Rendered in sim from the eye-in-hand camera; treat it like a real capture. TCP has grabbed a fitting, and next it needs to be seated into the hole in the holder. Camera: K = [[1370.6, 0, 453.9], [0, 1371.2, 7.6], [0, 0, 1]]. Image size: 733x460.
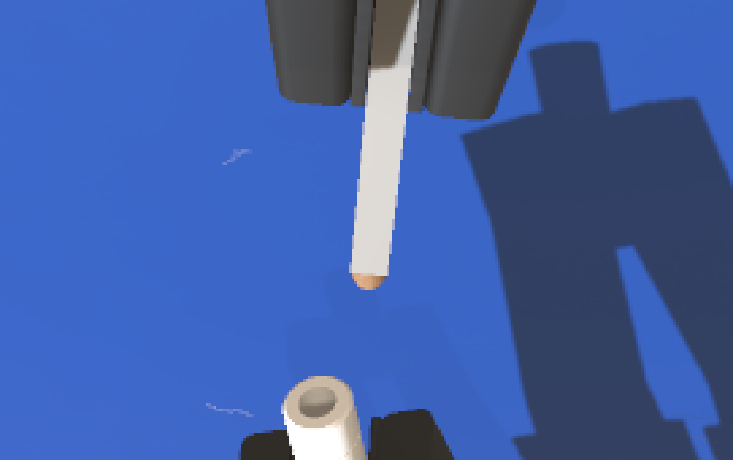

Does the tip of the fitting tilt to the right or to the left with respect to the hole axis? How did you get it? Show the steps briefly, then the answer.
Tip at (368, 280)
30 mm back along its center line: (391, 54)
If it were straight, that would be at (325, 63)
The difference has a component of 67.2 px to the right
At about 10.4 px/mm, that's 67.2 / 10.4 = 6.5 mm
Its rear end leans asin(6.5 / 30) = 13° that way, so its tip points to the left
So: Left
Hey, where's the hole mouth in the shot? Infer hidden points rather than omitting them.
(317, 401)
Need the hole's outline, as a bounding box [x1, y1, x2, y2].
[298, 386, 336, 417]
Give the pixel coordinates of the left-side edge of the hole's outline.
(298, 406)
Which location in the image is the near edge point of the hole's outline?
(320, 417)
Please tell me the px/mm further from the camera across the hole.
6.8
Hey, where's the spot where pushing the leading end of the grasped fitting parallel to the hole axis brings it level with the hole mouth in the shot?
(390, 392)
